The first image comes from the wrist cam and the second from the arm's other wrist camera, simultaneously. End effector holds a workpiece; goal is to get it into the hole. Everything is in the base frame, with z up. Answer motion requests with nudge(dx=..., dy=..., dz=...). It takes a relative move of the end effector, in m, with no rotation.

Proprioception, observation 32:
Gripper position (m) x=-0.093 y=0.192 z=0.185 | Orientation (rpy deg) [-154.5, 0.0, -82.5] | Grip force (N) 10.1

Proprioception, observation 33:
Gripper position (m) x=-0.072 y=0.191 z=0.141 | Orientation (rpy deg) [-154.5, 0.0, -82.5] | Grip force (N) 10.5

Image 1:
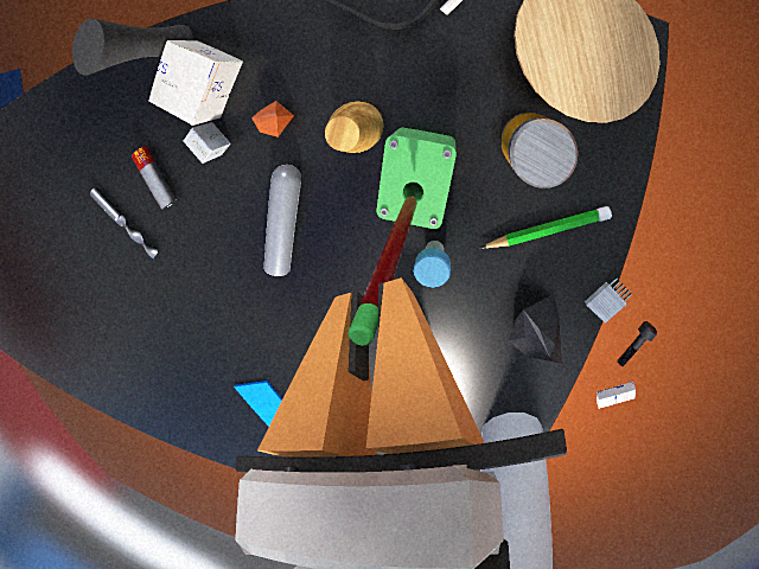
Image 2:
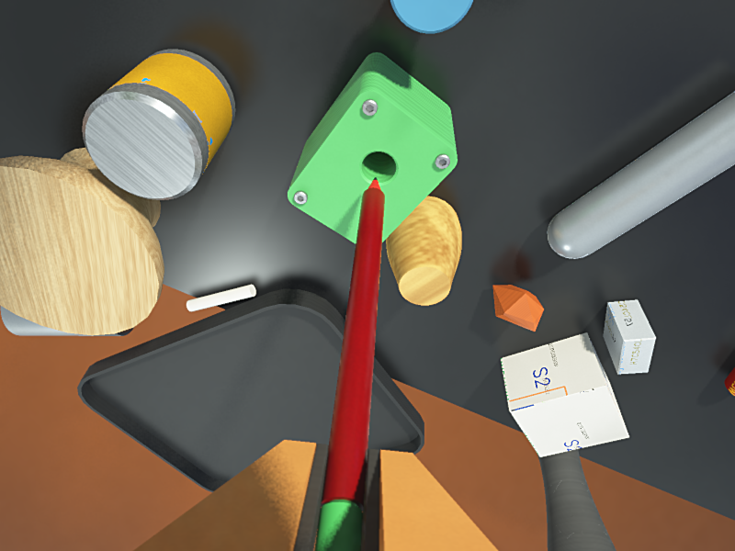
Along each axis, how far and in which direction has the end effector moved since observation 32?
x=0.021 y=-0.001 z=-0.044
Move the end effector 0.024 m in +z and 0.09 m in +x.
nudge(dx=0.090, dy=0.000, dz=0.024)
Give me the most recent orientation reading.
[-154.5, 0.0, -82.5]
